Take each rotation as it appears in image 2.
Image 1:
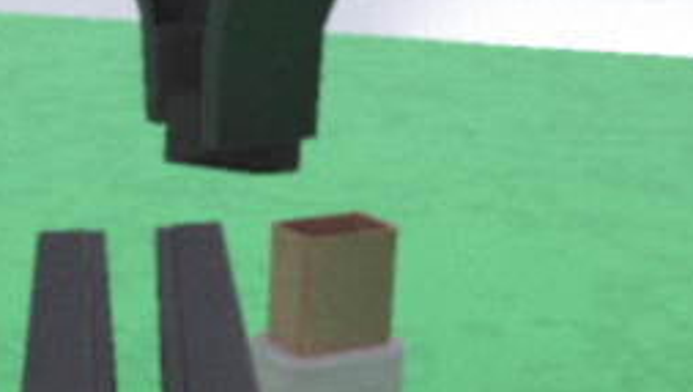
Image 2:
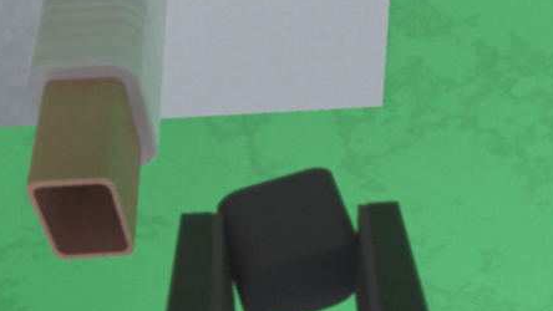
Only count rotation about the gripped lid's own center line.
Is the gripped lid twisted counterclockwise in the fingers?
No

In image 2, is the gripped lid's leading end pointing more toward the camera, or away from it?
Away
